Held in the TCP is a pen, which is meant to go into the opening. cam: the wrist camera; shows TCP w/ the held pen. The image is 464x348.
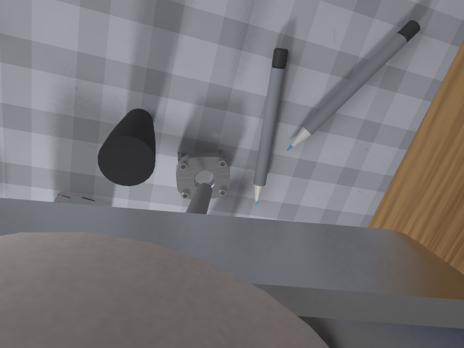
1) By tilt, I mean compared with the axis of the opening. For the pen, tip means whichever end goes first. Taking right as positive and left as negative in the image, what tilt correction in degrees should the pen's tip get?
-7°
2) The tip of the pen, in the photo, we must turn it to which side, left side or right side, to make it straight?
left
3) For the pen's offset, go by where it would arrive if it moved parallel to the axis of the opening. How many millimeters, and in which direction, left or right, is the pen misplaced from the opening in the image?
1.1 mm, right
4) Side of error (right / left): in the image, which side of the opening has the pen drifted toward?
Right
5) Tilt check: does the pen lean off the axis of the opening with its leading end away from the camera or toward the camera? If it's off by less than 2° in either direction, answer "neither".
Away
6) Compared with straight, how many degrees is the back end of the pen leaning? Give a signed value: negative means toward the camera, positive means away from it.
-16°
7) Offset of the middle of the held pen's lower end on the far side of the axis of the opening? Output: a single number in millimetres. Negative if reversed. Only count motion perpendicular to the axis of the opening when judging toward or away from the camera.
-3.2
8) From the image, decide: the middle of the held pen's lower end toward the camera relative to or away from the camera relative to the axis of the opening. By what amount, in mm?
Toward, 3.2 mm
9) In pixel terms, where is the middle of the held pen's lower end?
(207, 182)
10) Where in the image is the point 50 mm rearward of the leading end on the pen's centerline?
(199, 204)
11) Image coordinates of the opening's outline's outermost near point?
(203, 171)
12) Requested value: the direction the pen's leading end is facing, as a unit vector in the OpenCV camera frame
[0.01, -0.21, 0.98]
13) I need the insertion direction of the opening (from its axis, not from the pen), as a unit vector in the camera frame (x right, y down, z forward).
[-0.17, -0.44, 0.88]
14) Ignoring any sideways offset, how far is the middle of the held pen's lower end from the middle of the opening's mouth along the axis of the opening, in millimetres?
10.4 mm
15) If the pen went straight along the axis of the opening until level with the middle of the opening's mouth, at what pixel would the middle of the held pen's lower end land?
(205, 175)
